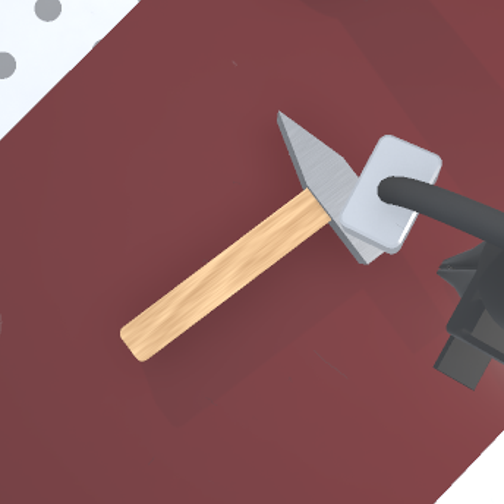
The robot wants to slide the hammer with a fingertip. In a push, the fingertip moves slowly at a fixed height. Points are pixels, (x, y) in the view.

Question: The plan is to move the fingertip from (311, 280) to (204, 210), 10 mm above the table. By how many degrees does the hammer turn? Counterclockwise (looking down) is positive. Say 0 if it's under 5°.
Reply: -41
